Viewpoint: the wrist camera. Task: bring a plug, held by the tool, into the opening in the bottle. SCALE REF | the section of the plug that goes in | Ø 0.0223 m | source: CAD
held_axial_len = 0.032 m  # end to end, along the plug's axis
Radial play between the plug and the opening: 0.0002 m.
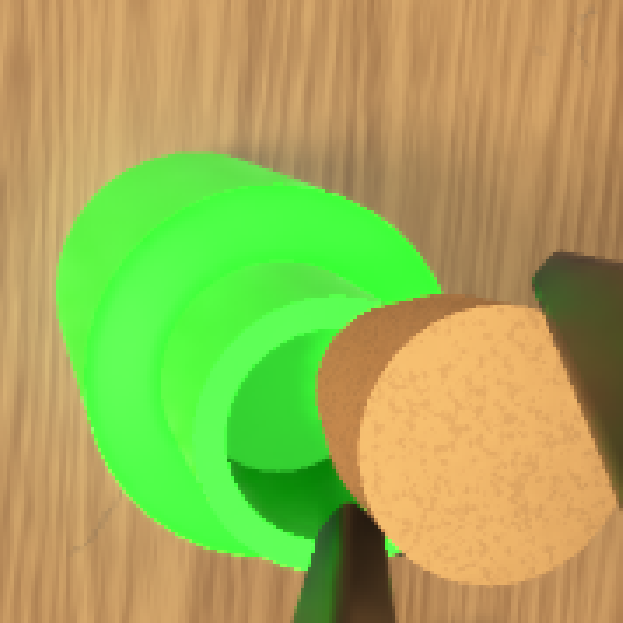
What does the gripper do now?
Move the plug 5.4 mm left and 6.1 mm toward the bottom of the picture. Then guide it straight in.
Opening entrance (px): x=333, y=435
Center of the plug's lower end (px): x=399, y=387
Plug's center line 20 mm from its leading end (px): x=455, y=421
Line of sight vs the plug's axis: 17 degrees
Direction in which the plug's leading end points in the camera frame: [-0.20, -0.12, 0.97]
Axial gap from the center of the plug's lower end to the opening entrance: 6.7 mm
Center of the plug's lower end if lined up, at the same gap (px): x=346, y=449
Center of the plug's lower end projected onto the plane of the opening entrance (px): x=384, y=376
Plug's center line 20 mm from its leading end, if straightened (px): x=450, y=428
